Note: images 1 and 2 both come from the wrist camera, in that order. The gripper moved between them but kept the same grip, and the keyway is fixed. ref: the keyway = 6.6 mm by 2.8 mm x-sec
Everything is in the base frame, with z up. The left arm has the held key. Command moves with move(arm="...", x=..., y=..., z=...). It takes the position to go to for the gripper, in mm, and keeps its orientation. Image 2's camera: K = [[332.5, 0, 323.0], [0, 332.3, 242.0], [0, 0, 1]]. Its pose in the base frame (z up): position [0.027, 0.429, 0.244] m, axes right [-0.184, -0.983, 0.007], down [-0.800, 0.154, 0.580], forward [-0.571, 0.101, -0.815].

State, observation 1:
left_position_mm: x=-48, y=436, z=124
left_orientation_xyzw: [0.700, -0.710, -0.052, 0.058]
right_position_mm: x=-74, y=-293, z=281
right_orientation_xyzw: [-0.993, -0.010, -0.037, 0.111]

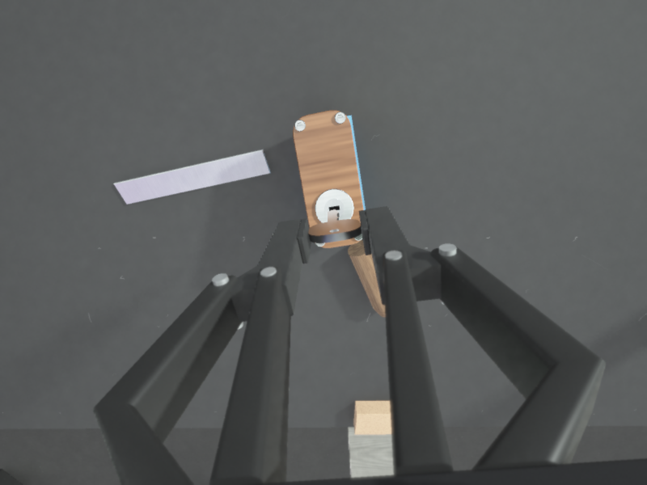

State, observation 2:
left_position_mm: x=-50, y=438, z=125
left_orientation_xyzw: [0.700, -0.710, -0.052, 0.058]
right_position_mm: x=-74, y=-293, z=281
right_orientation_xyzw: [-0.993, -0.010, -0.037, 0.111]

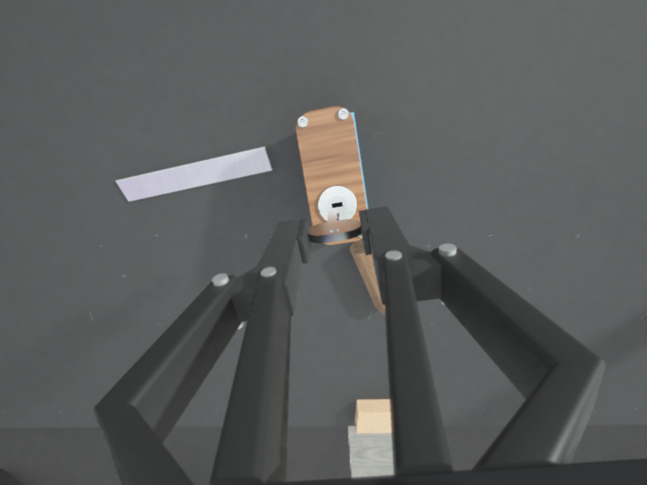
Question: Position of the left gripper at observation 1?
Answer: x=-48, y=436, z=124
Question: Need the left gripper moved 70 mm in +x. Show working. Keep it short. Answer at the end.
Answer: Now at x=-50, y=438, z=125
Move by x=70, y=0, z=0
x: -50 + 70 = 20
y: 438 + 0 = 438
z: 125 + 0 = 125
Final answer: move(arm="left", x=20, y=438, z=125)
